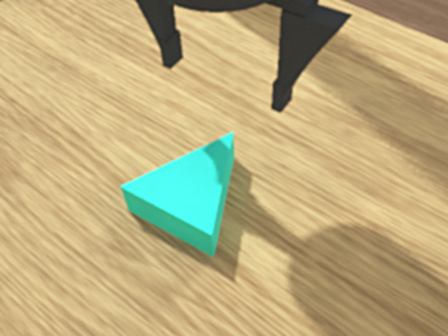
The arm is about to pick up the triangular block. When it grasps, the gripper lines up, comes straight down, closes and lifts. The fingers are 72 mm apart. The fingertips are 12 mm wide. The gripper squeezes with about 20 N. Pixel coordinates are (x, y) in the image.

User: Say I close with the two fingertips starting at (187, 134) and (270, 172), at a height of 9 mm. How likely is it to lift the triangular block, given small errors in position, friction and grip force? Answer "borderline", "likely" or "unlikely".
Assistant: borderline
